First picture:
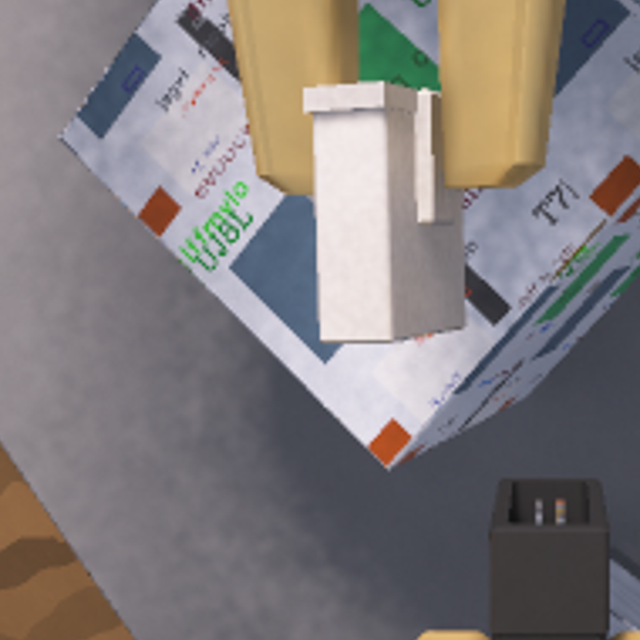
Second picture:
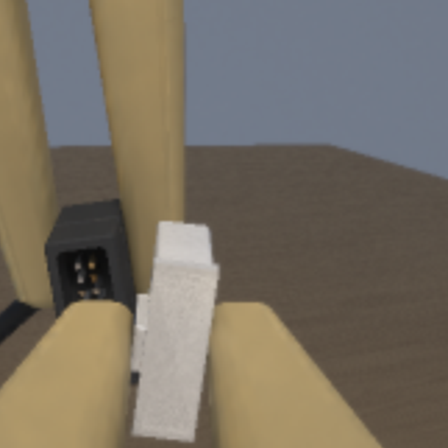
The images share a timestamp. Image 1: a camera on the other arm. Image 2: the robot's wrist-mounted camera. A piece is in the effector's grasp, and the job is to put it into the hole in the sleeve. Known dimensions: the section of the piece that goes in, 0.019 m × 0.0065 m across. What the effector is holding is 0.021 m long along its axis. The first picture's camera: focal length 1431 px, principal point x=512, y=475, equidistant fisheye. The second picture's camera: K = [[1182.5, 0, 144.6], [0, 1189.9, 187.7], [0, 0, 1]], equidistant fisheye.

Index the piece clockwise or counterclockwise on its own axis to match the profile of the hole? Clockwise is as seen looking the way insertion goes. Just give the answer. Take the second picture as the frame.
counterclockwise

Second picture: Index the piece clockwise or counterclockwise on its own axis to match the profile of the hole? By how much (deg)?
16° counterclockwise

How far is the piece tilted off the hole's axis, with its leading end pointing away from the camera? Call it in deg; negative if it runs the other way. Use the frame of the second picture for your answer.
-1

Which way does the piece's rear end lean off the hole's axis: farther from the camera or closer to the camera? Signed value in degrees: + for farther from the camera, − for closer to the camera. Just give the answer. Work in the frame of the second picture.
1

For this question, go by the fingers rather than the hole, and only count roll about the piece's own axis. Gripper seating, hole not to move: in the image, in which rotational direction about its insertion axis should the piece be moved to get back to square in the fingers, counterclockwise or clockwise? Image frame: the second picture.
Counterclockwise

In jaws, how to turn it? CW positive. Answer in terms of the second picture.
-7°

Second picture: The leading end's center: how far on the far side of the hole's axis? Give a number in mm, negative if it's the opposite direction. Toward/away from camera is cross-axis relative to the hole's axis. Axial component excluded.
-10

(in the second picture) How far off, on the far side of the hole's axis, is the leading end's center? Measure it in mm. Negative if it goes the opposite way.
-10
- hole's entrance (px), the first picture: x=549, y=500
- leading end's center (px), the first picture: x=397, y=335
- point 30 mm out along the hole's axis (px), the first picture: x=549, y=173
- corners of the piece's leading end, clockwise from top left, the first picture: x=317, y=344, x=402, y=329, x=468, y=328, x=391, y=343
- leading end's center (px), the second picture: x=174, y=294
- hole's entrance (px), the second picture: x=91, y=315
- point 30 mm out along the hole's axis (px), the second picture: x=69, y=396
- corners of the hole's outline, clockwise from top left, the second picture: x=55, y=252, x=105, y=245, x=127, y=377, x=78, y=383
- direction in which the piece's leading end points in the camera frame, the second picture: [0.02, -0.23, 0.97]
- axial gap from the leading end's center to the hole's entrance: 16 mm
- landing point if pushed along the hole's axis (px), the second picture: x=176, y=260
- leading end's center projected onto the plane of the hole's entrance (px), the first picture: x=400, y=515
